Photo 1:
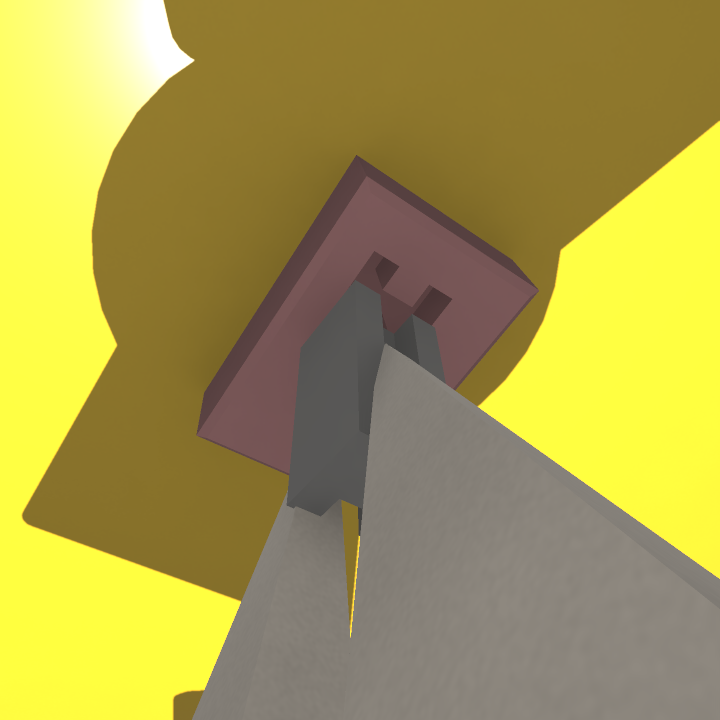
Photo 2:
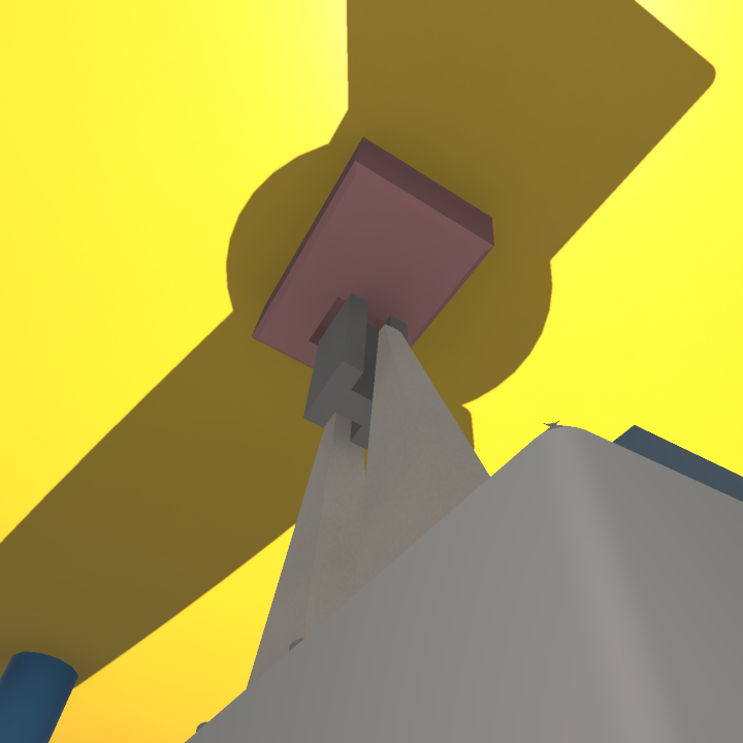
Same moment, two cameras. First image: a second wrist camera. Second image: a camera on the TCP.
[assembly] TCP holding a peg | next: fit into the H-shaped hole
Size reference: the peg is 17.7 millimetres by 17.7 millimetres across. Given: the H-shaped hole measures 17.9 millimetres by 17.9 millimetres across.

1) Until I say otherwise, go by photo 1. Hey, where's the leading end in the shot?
[367, 337]
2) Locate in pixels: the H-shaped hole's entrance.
[386, 313]
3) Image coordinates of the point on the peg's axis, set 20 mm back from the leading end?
[370, 412]
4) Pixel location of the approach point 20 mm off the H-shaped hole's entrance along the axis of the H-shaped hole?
[404, 368]
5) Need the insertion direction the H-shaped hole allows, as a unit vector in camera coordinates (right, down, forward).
[-0.11, -0.51, 0.86]
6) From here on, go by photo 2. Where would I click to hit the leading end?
[362, 333]
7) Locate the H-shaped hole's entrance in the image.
[350, 334]
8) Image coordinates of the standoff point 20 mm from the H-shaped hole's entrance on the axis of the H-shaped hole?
[340, 379]
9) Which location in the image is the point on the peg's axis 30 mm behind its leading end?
[357, 392]
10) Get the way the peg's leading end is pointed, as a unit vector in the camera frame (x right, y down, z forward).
[0.03, -0.51, 0.86]
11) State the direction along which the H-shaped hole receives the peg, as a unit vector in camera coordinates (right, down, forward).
[0.11, -0.63, 0.77]
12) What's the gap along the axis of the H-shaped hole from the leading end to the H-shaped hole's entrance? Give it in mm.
4 mm
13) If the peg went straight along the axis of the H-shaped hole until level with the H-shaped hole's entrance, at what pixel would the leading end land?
[364, 326]
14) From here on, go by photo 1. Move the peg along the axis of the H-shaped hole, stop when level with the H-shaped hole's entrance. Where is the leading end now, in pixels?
[364, 328]
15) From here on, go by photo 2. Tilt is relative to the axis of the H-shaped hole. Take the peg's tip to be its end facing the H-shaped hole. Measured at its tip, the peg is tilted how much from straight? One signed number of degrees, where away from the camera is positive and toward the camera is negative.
+9°
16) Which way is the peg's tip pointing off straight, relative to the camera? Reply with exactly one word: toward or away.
away
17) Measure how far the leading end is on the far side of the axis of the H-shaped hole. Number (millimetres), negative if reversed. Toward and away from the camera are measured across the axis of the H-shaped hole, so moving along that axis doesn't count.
-4
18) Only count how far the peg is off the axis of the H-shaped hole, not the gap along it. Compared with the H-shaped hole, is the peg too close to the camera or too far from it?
Too close
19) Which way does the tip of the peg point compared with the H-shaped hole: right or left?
Left
